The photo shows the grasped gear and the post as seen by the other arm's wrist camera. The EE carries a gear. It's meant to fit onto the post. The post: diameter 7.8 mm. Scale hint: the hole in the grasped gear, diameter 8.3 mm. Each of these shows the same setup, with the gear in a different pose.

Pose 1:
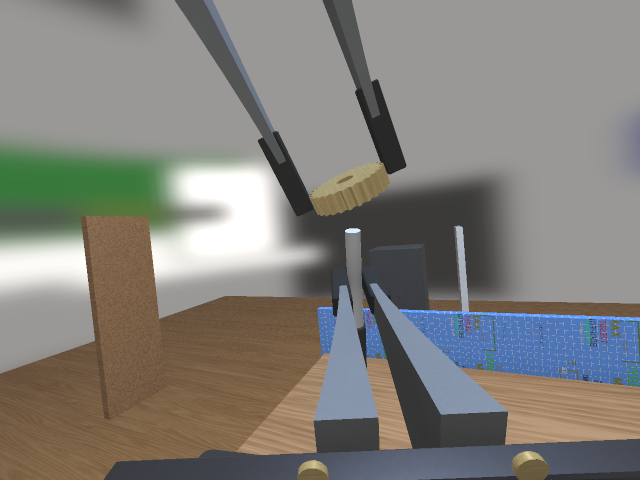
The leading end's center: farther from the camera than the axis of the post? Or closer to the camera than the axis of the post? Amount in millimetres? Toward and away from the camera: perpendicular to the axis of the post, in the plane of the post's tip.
Closer, 4 mm
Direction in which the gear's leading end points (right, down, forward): [0.42, 0.84, 0.35]
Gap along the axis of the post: 18 mm

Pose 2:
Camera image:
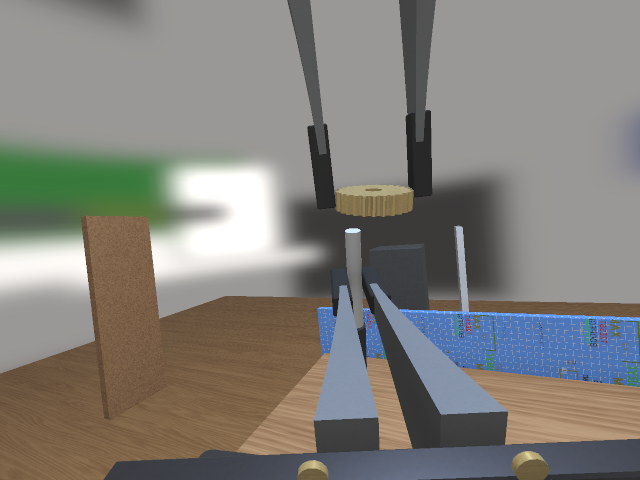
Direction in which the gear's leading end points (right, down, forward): [0.04, 0.95, 0.32]
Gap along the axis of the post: 11 mm

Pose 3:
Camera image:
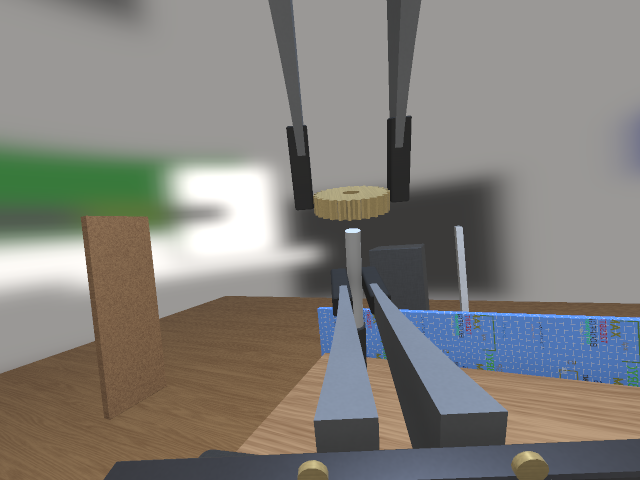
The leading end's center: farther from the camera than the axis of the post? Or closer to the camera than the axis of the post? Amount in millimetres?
0 mm
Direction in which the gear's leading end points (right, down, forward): [0.08, 0.94, 0.34]
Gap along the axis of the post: 11 mm
